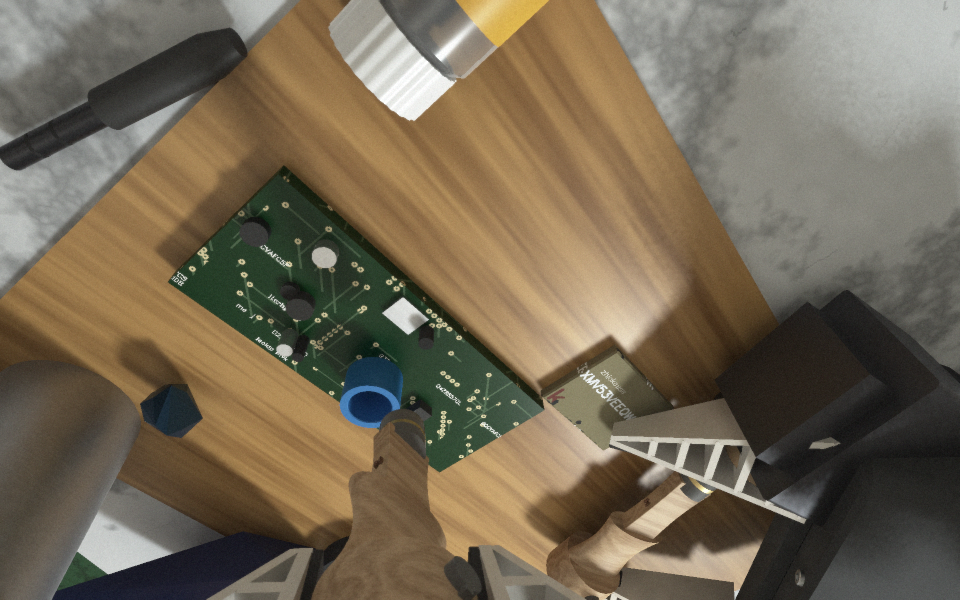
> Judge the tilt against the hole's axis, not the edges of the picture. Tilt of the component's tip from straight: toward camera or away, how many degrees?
Away, 24°
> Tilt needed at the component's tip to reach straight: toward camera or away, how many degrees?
Toward, 24°
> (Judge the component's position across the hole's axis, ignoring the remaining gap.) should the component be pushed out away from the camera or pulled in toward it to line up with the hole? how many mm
pushed out away from the camera, 6.1 mm
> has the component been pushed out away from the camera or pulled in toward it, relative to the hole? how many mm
pulled in toward the camera, 6.1 mm
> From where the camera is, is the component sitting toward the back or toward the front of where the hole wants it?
front
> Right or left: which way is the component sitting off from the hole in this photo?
right
